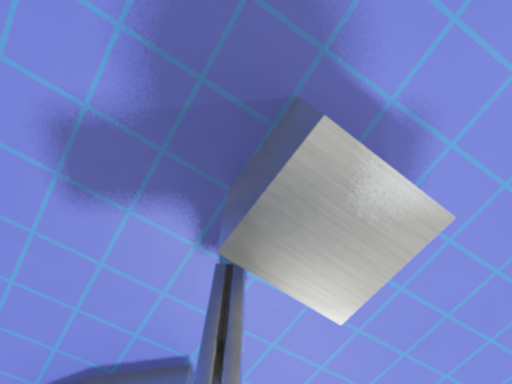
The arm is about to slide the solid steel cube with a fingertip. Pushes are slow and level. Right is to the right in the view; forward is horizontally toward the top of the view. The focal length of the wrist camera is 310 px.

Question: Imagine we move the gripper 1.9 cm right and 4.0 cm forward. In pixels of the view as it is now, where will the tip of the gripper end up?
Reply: (273, 204)

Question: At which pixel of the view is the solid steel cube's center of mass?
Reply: (317, 200)

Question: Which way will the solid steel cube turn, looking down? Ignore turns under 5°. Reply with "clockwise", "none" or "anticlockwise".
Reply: clockwise
